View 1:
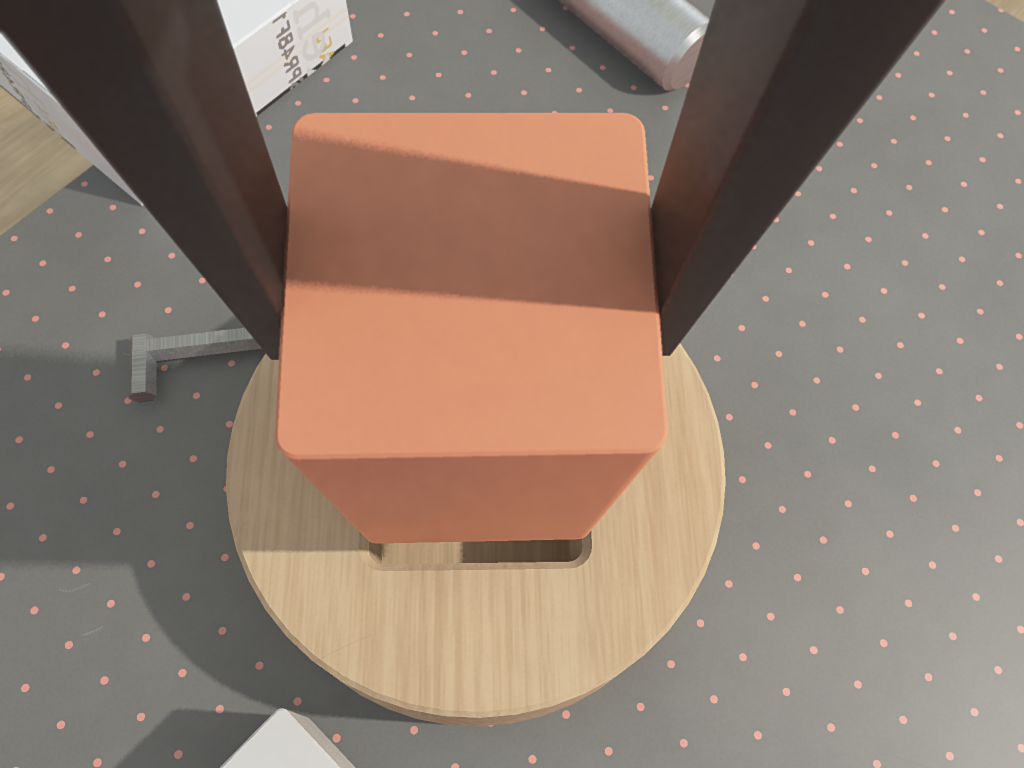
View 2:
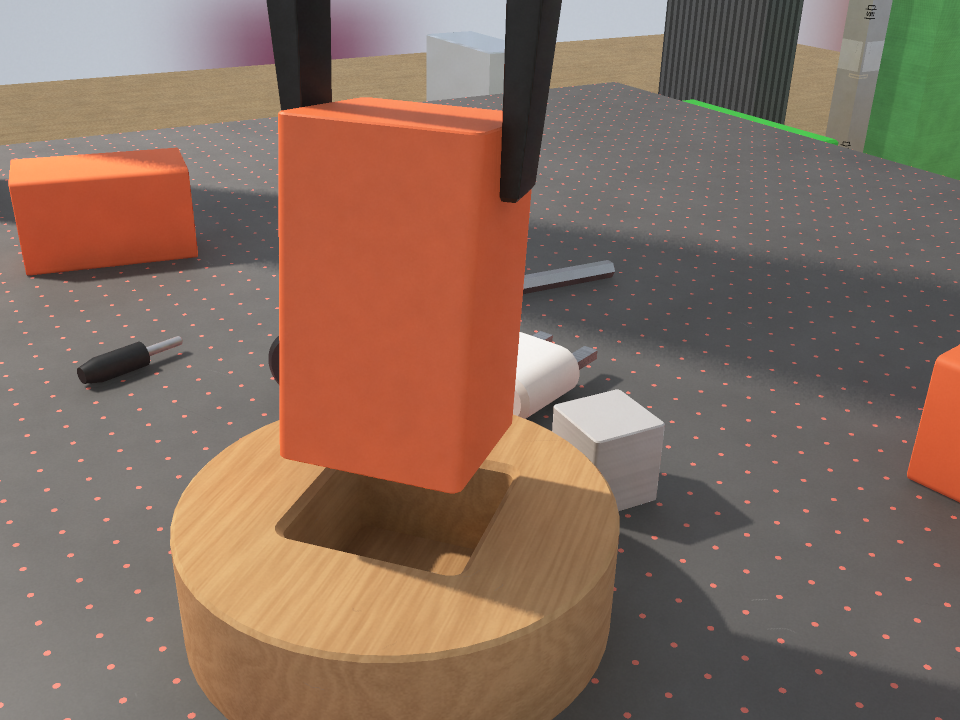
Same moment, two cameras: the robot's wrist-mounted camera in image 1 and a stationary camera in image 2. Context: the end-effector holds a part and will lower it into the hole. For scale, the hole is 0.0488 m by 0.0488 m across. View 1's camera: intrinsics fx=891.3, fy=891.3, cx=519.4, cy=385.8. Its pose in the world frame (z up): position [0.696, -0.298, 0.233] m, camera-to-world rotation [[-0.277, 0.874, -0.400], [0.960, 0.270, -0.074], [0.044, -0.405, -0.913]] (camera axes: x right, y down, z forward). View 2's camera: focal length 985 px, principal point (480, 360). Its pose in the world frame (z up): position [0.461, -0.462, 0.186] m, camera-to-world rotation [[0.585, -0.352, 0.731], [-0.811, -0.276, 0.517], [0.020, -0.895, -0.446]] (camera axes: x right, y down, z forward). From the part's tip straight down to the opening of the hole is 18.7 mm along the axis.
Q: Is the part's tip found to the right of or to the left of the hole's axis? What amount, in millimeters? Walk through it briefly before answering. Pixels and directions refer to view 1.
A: Tip at (476, 430), hole at (475, 458)
Gap along the axis ≈ 18.7 mm
Pushed straight in, it lands at (476, 459)
Its miss has a component of 0.7 px right
Scale that way ≈ 4.24 px/mm
Offset = 0.7 / 4.24 = 0.2 mm
So: Right, 0.2 mm
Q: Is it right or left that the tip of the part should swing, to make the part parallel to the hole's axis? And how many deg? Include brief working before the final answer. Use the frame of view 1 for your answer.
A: Tip at (476, 430)
50 mm back along its center line: (474, 356)
If it were straight, that would be at (476, 322)
The difference has a component of 2.3 px left
At about 6.09 px/mm, that's 2.3 / 6.09 = 0.4 mm
Its back end leans asin(0.4 / 50) = 0° that way
So: 0°
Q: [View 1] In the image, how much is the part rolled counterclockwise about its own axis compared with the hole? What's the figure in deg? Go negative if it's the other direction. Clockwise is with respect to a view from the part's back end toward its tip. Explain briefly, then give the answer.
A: Across its tip, its midline runs from (365, 432) to (586, 429)
Matched to the hole, that would run from (365, 431) to (586, 430)
So it's rolled about 0°
So: 0
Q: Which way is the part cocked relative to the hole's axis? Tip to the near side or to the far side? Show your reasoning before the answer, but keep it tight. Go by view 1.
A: If it were straight, the part would be seen about 21° from end-on
It's seen about 14° from end-on
Its back end leans 21 - 14 = 7° to the near side, so its tip points to the far side
So: Far side
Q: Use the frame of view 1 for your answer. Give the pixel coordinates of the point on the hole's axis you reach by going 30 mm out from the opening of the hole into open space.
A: (475, 410)
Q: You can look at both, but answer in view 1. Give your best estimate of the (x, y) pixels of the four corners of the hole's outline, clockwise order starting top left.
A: (376, 365), (573, 364), (584, 559), (367, 562)
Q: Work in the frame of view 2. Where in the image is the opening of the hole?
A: (403, 498)
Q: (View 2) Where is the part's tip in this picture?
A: (402, 438)
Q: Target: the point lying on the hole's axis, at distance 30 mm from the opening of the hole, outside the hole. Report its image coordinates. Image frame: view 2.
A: (401, 401)
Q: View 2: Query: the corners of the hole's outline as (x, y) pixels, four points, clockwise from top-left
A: (358, 438), (515, 469), (458, 572), (278, 531)
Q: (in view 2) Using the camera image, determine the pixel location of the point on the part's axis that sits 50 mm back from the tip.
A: (409, 251)
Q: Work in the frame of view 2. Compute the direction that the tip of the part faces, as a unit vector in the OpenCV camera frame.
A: [-0.07, 0.94, 0.34]
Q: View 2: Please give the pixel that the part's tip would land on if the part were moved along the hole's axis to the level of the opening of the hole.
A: (403, 498)
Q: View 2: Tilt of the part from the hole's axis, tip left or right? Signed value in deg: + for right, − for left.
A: -3
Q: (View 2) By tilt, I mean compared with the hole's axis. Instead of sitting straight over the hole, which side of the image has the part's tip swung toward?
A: Left
